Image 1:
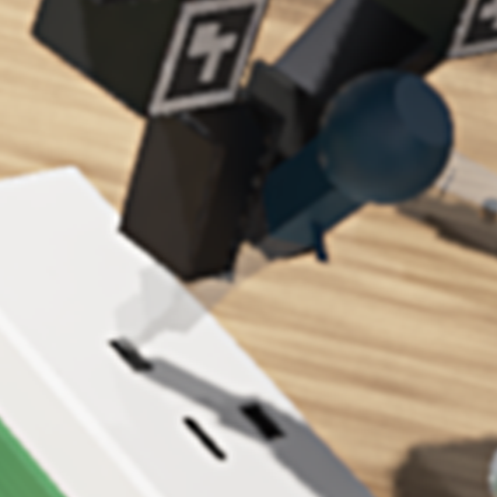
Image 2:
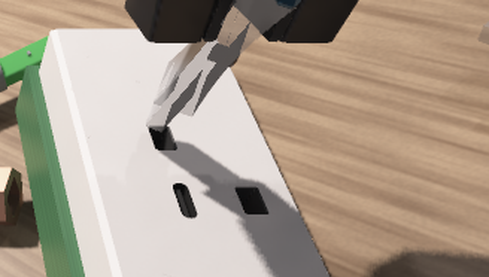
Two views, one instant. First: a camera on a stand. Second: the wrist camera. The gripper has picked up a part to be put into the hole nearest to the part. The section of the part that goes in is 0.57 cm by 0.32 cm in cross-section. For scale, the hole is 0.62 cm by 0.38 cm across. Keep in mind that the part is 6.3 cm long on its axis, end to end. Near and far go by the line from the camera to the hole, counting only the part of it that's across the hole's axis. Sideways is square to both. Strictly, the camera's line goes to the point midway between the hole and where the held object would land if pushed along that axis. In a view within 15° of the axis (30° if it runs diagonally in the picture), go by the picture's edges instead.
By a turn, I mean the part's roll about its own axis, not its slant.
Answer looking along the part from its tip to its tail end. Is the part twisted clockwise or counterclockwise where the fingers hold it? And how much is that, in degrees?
Counterclockwise, 22.5°

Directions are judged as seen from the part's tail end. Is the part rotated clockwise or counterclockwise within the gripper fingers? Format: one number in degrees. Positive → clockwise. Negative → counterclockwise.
22.5

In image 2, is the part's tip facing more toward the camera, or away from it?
Away

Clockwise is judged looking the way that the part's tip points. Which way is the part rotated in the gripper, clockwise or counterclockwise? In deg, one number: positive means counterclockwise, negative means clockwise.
-22.5
